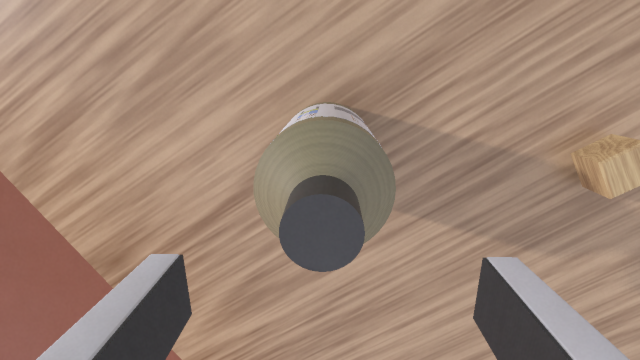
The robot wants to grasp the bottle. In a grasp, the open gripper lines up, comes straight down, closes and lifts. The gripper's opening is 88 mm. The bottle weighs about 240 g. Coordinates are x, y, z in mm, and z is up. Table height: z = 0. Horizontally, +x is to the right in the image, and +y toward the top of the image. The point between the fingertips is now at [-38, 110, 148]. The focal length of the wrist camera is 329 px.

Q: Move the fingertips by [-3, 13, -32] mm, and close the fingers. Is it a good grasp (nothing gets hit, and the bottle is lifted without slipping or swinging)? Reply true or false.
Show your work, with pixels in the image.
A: Open fingertips: [209, 205] and [437, 206]
Their height above the table: 115 mm
Way in: clear.
The fingers overlap it by 21 mm from their tips.
Width at the pads: 27 mm
Once gripped, the pads press on it head-on.
Weight: about 240 g
Center of mass: [325, 167], 1 mm horizontally from the middle of where it's gripped
The pads can hold that.
Answer: true

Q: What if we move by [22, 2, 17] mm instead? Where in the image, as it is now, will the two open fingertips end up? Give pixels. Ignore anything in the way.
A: [245, 319] and [599, 325]

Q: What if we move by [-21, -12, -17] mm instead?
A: [154, 283] and [392, 286]

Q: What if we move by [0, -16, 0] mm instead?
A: [193, 326] and [470, 331]

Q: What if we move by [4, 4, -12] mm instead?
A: [213, 253] and [475, 256]

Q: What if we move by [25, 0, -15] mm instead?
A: [275, 260] and [532, 262]

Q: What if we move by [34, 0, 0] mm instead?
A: [299, 287] and [594, 290]

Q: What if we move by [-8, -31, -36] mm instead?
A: [211, 294] and [412, 297]
